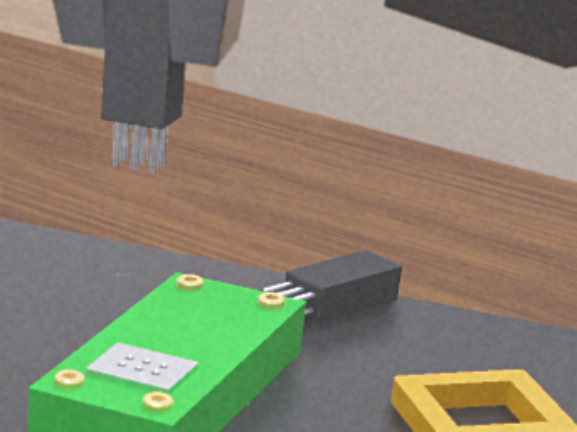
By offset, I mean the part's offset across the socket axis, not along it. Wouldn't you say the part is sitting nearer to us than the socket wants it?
Yes
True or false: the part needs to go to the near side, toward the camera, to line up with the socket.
False
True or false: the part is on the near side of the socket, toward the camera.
True
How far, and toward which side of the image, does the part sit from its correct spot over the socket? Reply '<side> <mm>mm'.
left 3.3mm
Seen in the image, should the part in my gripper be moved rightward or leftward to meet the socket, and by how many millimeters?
Rightward, 3.3 mm
